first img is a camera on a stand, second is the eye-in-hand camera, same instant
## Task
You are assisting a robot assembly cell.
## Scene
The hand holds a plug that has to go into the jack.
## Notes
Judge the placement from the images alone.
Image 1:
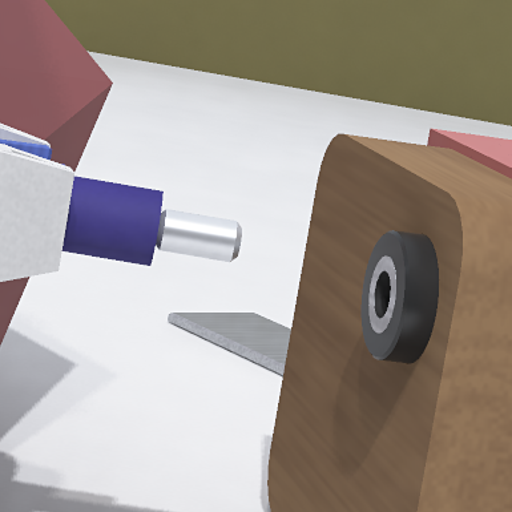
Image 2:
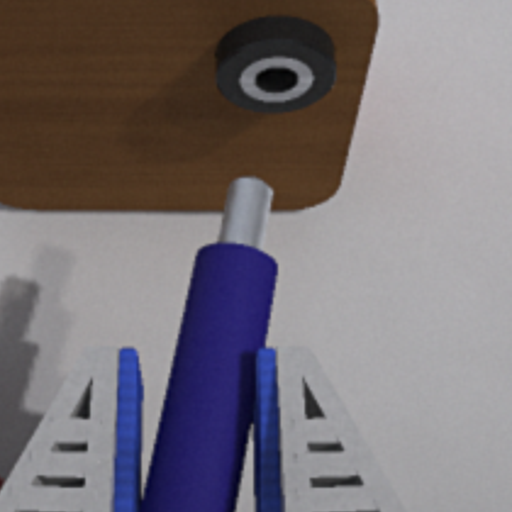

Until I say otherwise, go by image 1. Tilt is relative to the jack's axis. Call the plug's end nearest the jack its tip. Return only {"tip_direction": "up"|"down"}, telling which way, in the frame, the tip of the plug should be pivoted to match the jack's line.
{"tip_direction": "up"}

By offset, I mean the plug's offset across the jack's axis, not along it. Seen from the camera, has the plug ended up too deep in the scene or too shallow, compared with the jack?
Too deep

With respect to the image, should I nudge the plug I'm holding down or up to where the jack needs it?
down

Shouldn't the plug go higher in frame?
No

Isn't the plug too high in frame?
Yes

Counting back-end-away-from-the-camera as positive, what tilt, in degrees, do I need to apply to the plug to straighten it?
-11 degrees
